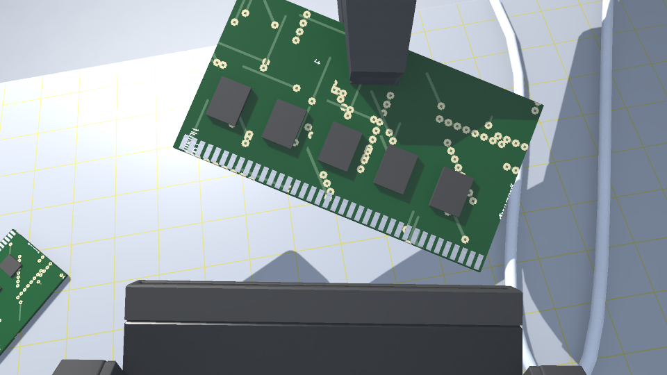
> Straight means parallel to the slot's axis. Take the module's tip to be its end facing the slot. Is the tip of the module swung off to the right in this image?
No.
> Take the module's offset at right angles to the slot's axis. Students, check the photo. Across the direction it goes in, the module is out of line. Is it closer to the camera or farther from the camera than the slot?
Farther
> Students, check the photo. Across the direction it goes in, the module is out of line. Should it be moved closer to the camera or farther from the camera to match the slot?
Closer
